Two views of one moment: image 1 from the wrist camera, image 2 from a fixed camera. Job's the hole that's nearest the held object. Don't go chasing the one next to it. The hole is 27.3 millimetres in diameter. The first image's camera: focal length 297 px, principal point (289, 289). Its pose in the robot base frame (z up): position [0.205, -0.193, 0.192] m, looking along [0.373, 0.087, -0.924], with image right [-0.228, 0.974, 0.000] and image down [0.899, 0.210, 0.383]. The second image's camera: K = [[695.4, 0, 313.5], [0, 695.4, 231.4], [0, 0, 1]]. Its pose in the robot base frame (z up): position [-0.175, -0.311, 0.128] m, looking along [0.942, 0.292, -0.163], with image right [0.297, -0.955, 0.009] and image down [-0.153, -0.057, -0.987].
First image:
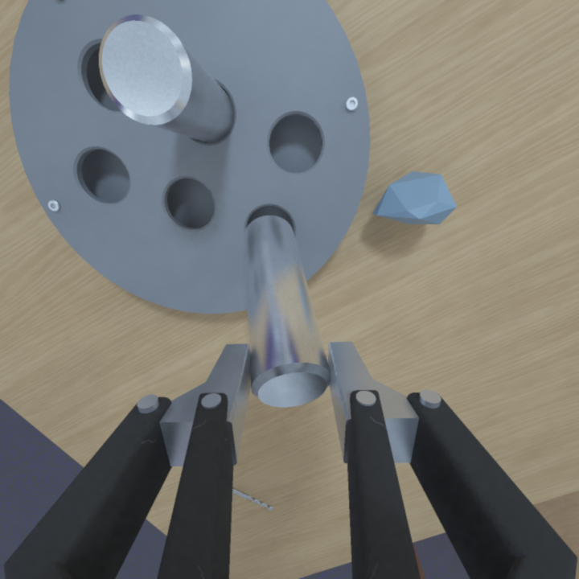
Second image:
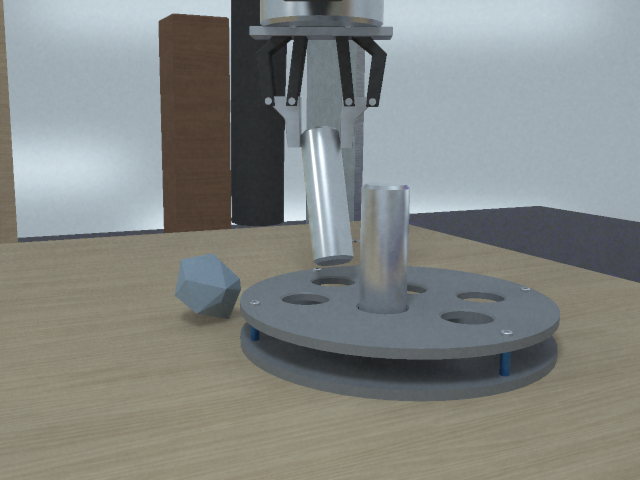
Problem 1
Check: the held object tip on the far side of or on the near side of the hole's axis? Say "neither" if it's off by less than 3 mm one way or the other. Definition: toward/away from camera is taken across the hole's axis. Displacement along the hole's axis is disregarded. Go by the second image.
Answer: neither
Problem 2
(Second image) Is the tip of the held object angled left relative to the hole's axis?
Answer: No
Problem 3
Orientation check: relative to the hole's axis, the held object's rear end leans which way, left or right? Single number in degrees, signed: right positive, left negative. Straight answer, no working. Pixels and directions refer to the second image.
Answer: -7
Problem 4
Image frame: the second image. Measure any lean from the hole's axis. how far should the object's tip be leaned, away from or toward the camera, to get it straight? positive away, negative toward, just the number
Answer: +22°
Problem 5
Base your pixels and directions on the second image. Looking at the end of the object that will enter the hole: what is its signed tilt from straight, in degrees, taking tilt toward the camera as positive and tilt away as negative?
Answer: 22°
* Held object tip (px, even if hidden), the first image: (268, 235)
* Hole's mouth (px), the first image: (270, 230)
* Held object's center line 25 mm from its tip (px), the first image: (273, 265)
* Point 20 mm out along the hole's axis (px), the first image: (267, 238)
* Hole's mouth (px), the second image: (333, 281)
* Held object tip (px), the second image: (333, 262)
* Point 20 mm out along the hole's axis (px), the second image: (333, 250)
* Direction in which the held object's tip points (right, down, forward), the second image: [0.10, 0.97, -0.22]
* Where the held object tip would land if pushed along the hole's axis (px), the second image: (333, 281)
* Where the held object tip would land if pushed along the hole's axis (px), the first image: (270, 230)
